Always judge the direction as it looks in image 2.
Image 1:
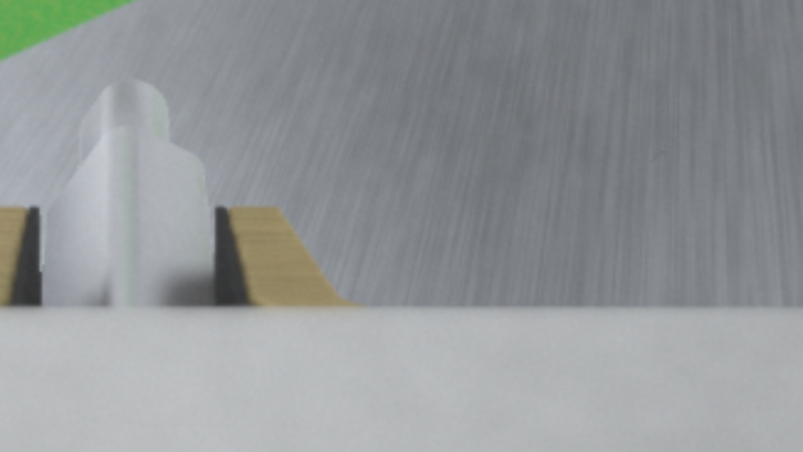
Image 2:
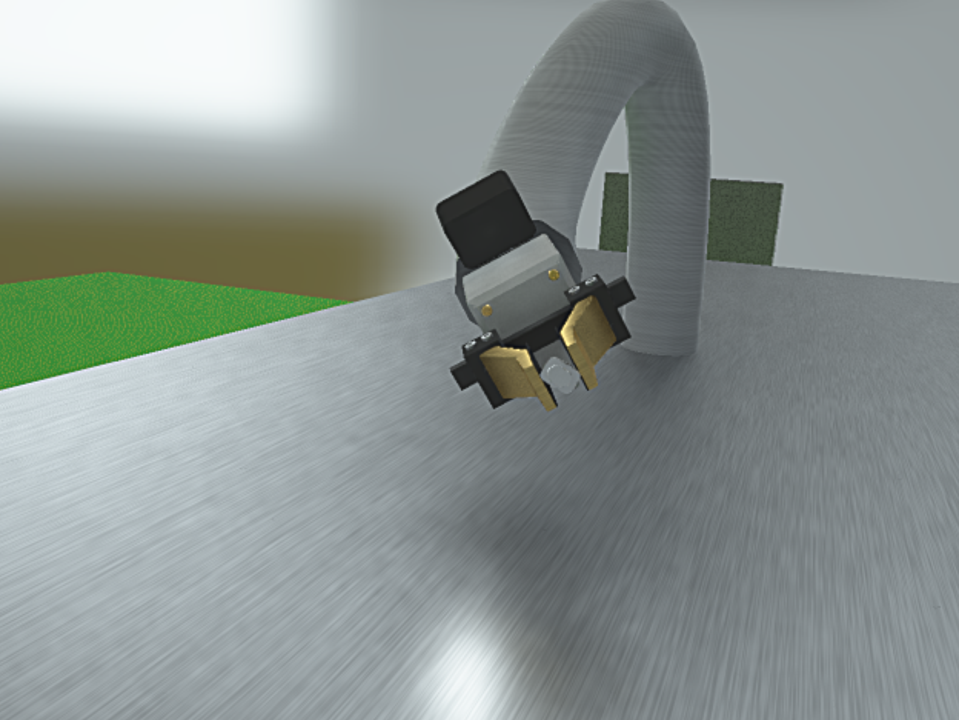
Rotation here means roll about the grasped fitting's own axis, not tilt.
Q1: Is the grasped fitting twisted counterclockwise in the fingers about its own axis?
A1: Yes
